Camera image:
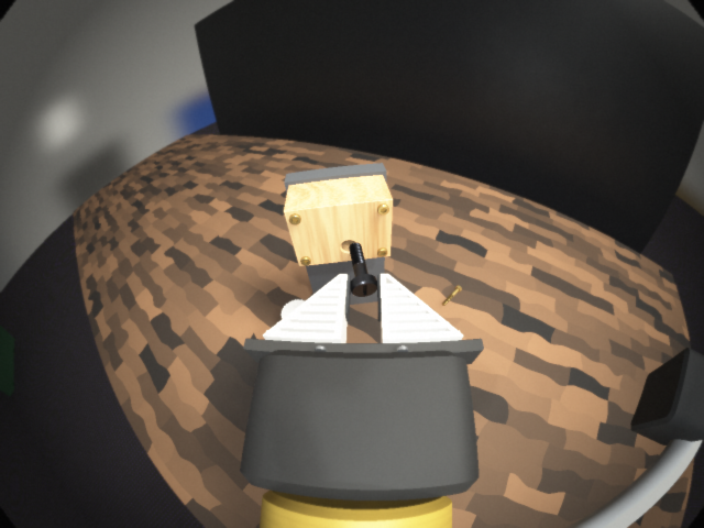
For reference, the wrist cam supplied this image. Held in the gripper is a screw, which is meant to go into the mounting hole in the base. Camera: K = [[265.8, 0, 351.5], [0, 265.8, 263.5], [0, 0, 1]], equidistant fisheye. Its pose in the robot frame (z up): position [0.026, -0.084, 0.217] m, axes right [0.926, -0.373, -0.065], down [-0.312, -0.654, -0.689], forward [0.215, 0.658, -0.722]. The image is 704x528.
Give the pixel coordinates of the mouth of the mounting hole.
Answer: [348, 246]
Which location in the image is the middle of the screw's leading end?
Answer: [355, 246]
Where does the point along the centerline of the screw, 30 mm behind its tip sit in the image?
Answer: [364, 286]
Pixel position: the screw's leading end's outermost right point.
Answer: [361, 245]
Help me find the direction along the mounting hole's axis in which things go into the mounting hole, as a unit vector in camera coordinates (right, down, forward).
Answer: [-0.09, -0.72, 0.69]
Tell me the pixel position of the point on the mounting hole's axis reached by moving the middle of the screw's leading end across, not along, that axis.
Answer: [349, 248]
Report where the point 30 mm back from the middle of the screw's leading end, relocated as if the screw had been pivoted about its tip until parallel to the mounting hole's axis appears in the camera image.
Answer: [360, 284]
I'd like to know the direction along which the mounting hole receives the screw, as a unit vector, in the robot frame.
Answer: [0.28, 0.96, 0.00]
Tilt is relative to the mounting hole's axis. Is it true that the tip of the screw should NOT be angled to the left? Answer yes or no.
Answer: yes
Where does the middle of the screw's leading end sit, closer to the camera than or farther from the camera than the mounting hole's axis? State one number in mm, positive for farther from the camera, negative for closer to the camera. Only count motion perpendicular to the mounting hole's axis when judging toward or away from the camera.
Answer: -0.8
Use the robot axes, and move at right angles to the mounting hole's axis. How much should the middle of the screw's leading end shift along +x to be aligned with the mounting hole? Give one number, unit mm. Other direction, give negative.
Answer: -3.6
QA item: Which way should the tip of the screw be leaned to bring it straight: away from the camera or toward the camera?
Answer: The tip should be leaned 6° away from the camera.
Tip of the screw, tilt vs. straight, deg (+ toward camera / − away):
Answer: 6°
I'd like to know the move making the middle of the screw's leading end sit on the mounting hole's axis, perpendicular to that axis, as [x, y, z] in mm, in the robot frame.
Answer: [-3.6, 1.1, -1.0]
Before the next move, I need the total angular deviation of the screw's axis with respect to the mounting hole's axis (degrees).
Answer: 7°
